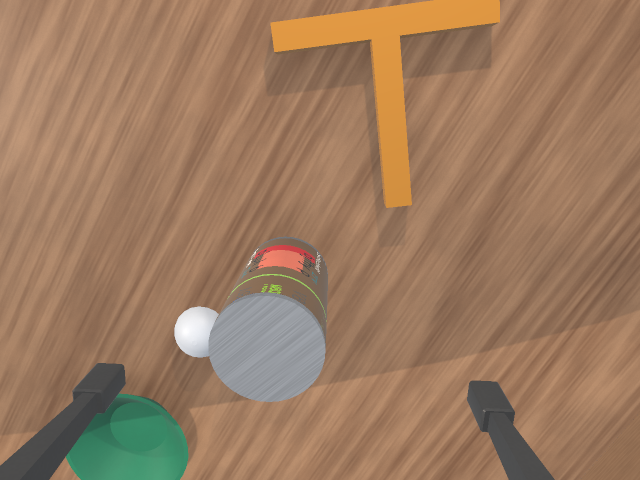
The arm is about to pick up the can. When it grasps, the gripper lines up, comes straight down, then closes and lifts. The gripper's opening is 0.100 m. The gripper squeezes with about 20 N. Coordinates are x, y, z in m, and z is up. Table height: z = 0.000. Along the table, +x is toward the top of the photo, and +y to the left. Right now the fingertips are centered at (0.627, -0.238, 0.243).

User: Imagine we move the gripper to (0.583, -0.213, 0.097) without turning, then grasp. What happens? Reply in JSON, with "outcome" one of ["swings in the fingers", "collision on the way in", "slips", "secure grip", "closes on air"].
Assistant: {"outcome": "secure grip"}

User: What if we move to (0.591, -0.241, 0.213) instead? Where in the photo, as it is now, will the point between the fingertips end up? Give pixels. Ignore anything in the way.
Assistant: (312, 427)

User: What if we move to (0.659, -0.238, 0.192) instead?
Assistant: (304, 232)

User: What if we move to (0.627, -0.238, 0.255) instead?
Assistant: (292, 410)

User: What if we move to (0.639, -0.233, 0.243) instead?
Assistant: (277, 345)

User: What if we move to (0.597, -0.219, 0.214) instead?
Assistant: (252, 411)

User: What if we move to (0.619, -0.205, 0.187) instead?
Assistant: (226, 324)

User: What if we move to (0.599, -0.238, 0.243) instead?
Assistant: (296, 463)

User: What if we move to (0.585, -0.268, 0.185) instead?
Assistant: (378, 397)
